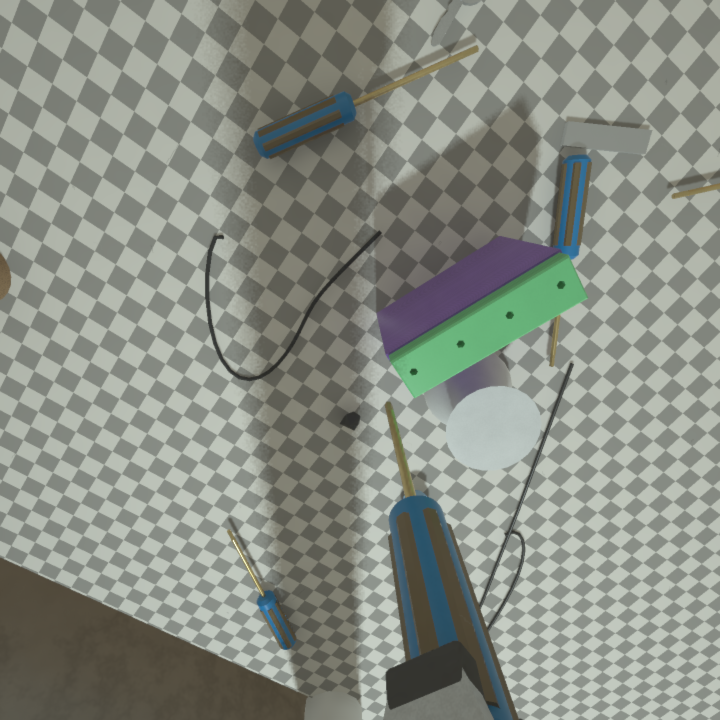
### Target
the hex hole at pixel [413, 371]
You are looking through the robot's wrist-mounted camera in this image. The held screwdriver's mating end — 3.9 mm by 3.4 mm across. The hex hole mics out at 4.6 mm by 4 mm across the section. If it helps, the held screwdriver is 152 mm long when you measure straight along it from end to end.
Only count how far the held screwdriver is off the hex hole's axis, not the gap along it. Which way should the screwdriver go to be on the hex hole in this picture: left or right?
right
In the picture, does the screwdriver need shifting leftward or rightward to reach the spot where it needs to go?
It needs shifting rightward.
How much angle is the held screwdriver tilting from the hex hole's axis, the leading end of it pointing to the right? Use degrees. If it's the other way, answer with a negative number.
-2
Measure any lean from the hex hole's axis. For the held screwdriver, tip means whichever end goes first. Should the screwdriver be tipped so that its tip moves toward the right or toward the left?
Its tip should move toward the right.
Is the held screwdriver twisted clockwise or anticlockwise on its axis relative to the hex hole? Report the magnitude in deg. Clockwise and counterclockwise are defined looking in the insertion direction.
Unclear from this view: somewhere between 14 degrees clockwise and 22 degrees anticlockwise. A closer look or another angle would help.
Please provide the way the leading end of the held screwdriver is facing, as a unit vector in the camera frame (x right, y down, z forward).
[-0.04, -0.32, 0.95]
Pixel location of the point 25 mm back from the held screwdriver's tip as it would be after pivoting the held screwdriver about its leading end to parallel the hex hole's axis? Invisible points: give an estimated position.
(392, 428)
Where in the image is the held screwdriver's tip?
(388, 404)
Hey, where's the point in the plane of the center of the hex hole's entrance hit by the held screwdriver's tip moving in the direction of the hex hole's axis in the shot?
(385, 388)
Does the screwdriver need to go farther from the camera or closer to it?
Closer to the camera, by 6 mm.
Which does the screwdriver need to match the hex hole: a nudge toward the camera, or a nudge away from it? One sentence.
It needs a nudge toward the camera.
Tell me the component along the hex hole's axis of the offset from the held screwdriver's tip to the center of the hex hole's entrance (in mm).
19
